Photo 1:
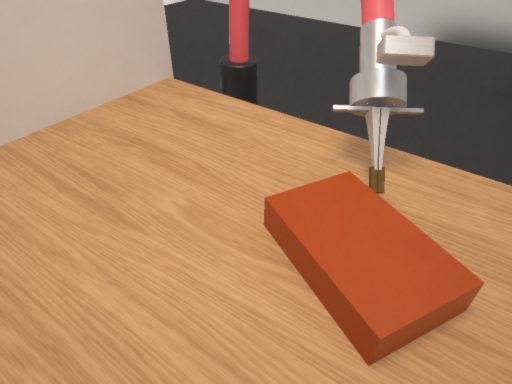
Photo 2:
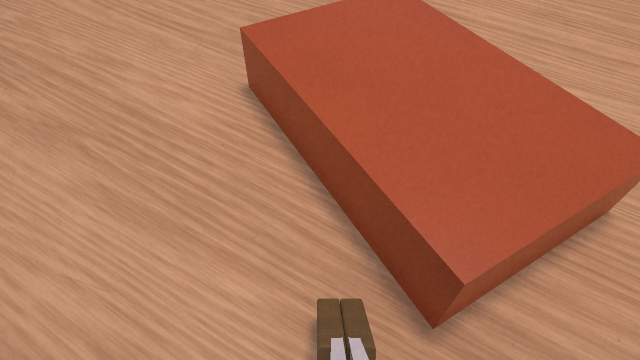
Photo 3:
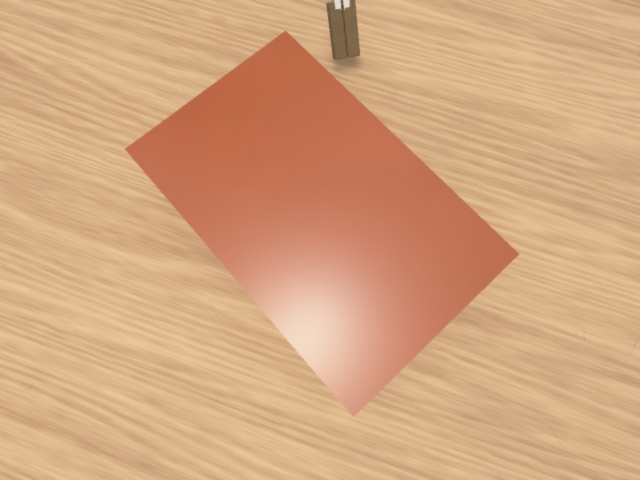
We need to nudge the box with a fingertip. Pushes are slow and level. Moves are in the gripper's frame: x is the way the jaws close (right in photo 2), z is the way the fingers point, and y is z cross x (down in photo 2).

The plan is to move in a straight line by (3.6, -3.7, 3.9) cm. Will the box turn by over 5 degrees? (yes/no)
yes

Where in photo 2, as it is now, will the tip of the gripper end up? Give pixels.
(409, 201)
